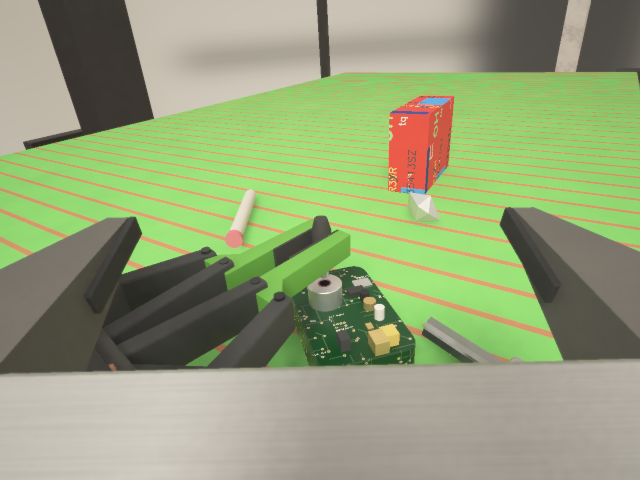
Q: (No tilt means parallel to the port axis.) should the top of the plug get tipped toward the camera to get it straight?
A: no
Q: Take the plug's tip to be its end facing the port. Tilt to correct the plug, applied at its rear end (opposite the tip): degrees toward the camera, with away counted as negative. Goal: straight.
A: -3°
